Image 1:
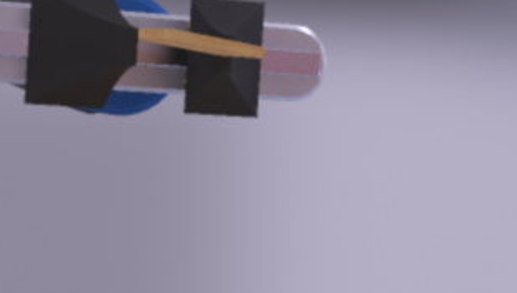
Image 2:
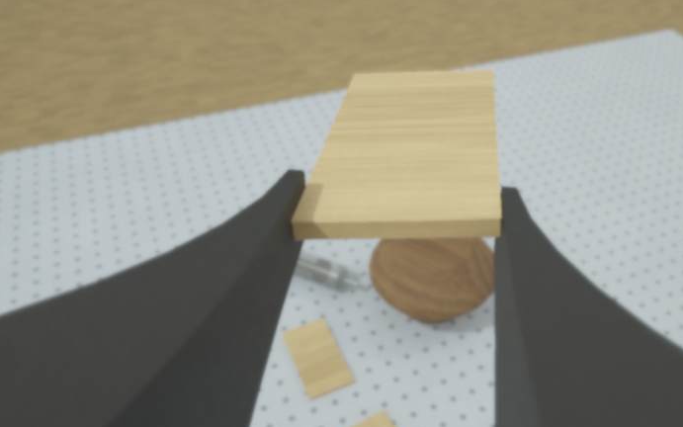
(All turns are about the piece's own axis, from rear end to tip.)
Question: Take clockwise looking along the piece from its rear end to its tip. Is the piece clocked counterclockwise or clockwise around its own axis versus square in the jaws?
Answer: counterclockwise

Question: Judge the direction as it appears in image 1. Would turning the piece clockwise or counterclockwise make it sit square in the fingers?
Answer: counterclockwise

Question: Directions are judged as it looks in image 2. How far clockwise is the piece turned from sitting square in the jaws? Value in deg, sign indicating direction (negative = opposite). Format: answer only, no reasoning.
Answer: -7
